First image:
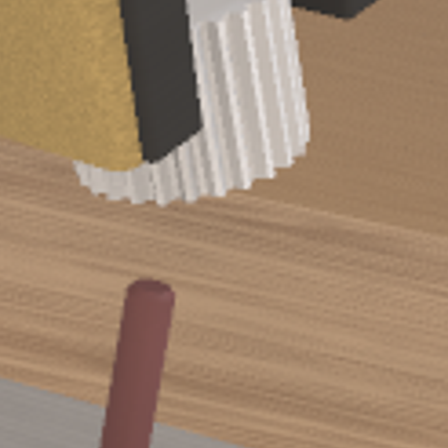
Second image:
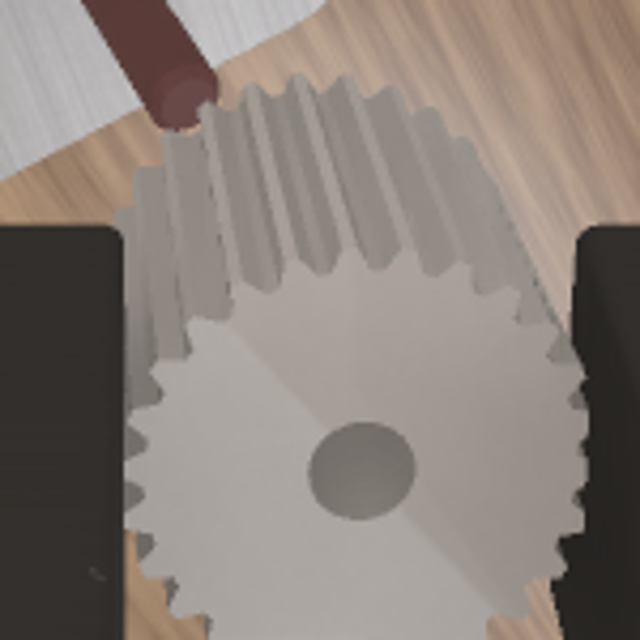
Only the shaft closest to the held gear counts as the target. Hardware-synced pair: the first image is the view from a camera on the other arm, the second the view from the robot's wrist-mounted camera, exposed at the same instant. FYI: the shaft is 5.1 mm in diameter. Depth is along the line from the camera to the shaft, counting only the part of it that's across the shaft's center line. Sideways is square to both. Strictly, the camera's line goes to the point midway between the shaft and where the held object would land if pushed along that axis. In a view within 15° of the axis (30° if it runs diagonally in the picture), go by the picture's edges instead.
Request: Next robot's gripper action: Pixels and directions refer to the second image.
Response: Tilt the held gear's tail end 11 degrees right and 17 degrees away from the camera, pivoting on its leading end. Move the held gear 1 mm left and 2 mm towards the camera. Then guide it straight on.
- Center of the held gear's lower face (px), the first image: (193, 151)
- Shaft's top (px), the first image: (152, 285)
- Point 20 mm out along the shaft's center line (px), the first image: (184, 98)
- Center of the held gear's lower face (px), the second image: (308, 262)
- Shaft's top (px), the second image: (188, 103)
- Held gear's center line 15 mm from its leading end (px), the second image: (353, 436)
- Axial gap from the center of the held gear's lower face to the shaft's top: 15 mm
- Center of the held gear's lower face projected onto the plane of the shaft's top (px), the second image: (210, 111)
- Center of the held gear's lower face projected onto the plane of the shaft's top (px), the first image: (170, 286)

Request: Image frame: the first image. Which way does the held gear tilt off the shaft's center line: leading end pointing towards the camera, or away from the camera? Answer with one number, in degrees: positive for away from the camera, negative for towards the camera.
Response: 9

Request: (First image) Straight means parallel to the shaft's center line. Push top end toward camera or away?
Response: away

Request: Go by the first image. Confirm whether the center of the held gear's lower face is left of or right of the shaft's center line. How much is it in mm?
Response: Right, 2 mm

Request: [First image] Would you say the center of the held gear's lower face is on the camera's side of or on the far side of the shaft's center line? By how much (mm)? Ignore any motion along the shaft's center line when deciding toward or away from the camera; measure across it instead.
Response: Far side, 1 mm
